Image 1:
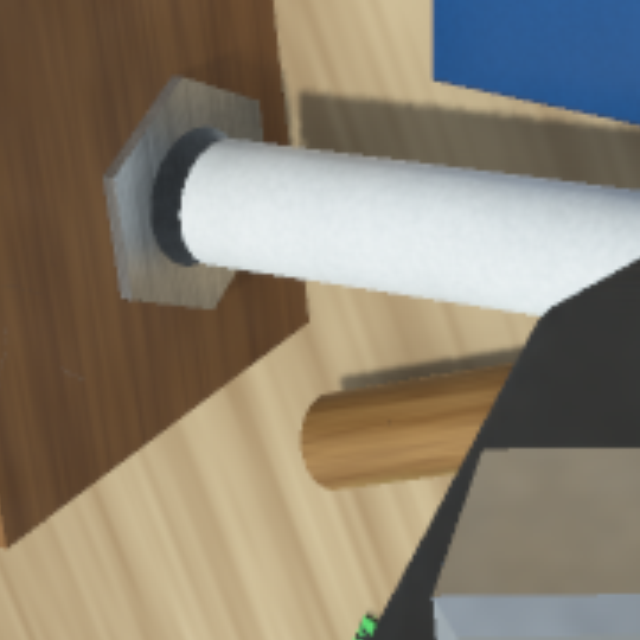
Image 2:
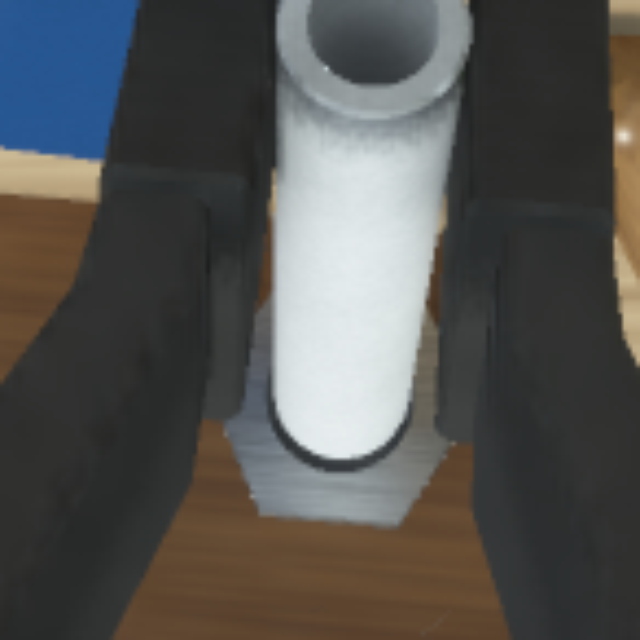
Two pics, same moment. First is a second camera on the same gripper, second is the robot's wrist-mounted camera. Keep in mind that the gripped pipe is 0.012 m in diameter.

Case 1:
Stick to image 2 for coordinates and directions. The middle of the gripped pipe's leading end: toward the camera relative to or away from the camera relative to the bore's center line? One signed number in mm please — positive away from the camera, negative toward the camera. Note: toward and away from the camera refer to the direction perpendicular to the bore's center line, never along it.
0
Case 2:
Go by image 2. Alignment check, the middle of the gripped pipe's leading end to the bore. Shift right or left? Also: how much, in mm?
0 mm
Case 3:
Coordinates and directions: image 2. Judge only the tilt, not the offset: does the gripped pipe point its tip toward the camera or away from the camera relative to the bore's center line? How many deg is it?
0.0°
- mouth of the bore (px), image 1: (198, 196)
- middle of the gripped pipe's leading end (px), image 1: (222, 201)
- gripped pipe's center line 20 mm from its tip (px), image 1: (405, 227)
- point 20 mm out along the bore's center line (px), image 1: (378, 221)
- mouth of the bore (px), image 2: (340, 394)
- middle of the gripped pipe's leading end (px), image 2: (342, 387)
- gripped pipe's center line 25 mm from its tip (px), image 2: (350, 289)
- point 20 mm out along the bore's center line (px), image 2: (347, 319)
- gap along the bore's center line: 3 mm
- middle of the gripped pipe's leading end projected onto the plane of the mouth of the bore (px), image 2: (341, 398)
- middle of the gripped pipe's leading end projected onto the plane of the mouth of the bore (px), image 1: (196, 197)
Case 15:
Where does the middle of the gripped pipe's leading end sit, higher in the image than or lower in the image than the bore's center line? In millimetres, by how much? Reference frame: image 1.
0 mm
